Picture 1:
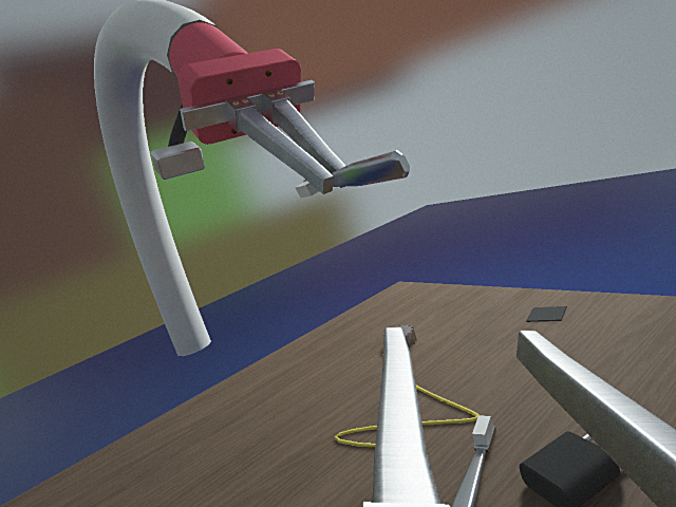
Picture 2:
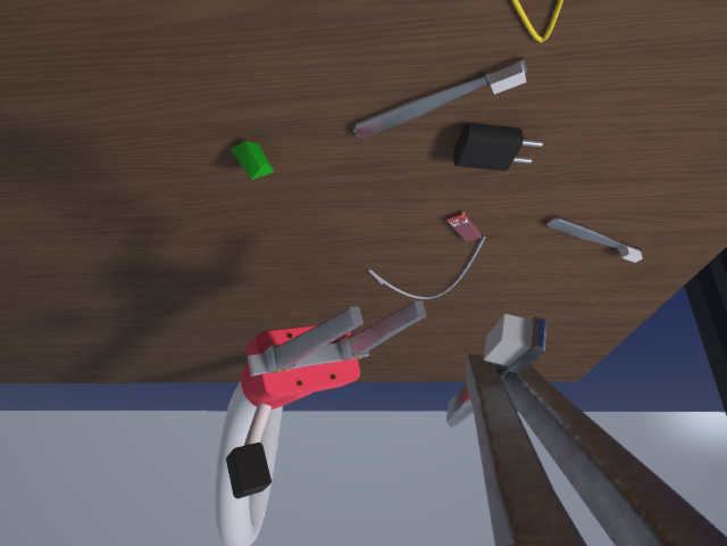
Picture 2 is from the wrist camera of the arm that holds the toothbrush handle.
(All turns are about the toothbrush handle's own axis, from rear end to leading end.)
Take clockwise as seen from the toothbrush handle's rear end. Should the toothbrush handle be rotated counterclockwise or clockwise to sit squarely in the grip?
counterclockwise

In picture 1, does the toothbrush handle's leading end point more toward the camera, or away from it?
toward

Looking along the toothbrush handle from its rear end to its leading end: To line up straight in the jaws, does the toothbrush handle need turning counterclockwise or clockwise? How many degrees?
counterclockwise, 12°

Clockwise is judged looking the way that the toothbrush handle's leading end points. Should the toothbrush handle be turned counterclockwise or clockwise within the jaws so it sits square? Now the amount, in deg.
counterclockwise, 12°

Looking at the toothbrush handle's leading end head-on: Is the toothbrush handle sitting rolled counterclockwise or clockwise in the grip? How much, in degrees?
counterclockwise, 12°
